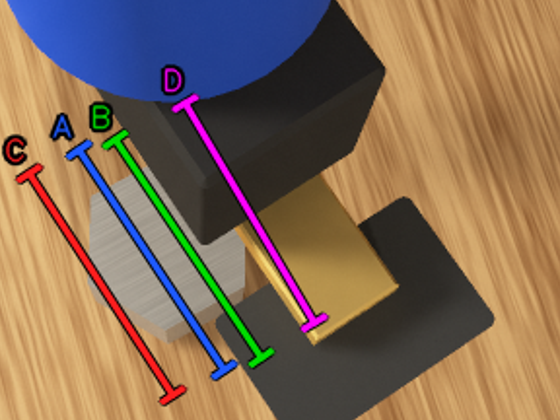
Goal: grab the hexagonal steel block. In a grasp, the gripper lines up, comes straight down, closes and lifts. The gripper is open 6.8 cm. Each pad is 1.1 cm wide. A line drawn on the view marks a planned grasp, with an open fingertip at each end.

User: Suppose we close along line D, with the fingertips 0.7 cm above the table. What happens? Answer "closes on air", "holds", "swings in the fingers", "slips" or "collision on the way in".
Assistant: slips
